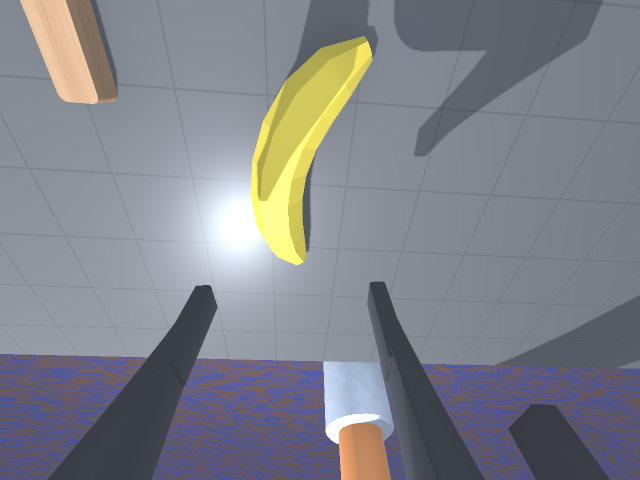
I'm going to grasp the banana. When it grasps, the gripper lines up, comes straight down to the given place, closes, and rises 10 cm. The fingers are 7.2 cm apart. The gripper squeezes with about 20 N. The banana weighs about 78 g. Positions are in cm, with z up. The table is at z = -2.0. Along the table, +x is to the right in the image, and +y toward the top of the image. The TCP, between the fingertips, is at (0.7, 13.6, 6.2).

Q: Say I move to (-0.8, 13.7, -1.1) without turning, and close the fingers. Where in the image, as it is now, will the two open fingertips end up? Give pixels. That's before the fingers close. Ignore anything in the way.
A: (227, 221) and (329, 219)

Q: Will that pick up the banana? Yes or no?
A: Yes

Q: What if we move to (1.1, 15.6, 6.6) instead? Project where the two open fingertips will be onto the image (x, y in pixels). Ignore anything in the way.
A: (210, 267) and (383, 264)

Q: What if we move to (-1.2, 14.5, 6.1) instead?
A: (167, 281) and (326, 277)

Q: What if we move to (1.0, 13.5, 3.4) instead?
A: (235, 262) and (364, 259)

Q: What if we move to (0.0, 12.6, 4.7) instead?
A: (214, 290) and (347, 287)
